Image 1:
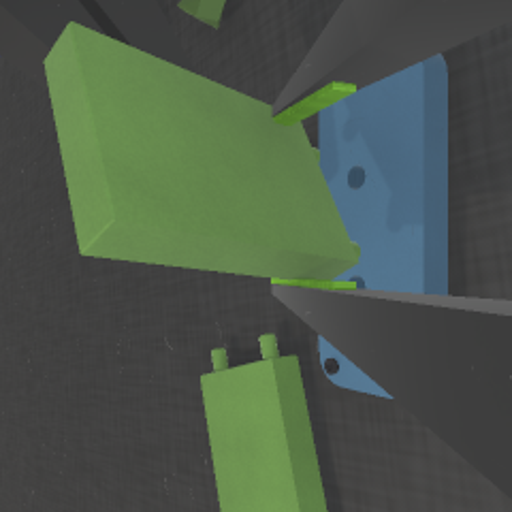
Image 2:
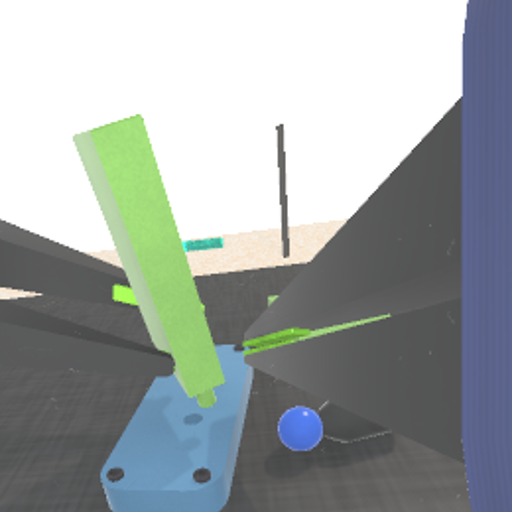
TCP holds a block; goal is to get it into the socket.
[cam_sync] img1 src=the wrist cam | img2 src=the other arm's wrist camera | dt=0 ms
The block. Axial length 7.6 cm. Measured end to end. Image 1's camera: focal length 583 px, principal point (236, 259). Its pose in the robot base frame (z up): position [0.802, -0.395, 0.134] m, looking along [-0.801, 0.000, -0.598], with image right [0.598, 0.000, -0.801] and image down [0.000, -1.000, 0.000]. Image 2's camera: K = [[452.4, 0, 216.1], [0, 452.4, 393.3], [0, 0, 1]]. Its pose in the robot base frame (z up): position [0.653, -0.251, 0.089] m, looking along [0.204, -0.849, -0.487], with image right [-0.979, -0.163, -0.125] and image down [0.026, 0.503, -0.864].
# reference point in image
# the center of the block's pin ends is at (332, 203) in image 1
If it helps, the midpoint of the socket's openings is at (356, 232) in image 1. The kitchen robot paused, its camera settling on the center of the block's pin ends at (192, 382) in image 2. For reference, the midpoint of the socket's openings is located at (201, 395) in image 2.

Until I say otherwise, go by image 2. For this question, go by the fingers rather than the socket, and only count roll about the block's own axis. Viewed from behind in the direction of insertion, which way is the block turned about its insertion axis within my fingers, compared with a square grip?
Anticlockwise

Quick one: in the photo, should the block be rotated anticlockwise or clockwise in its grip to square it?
It should be rotated clockwise in its grip.

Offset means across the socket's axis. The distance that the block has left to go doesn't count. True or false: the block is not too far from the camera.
True

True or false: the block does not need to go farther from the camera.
False

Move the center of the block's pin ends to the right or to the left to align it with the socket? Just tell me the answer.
Right

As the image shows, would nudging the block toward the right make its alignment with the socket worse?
No

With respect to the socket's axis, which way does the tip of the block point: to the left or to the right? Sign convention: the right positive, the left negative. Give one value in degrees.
9

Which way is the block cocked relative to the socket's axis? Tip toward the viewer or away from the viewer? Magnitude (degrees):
4° away

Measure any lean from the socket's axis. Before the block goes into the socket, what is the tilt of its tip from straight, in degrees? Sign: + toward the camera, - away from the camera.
-4°

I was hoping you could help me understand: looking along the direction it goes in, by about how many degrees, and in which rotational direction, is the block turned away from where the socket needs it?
30° counterclockwise

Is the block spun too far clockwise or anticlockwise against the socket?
anticlockwise

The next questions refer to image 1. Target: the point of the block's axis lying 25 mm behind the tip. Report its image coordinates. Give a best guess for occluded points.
(269, 185)

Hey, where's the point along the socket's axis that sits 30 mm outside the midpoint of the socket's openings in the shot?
(274, 229)

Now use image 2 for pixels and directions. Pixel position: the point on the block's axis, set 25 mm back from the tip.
(168, 315)

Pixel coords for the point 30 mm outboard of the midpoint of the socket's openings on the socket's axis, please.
(188, 316)

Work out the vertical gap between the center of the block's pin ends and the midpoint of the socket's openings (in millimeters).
10

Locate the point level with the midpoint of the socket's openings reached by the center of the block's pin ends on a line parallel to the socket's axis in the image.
(197, 406)

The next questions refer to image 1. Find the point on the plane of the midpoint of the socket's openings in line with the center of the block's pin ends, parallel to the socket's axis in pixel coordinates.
(356, 205)

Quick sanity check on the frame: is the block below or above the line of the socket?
Above

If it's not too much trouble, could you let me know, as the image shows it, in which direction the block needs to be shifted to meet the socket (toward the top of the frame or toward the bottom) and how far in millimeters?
Toward the bottom of the frame, 7 mm
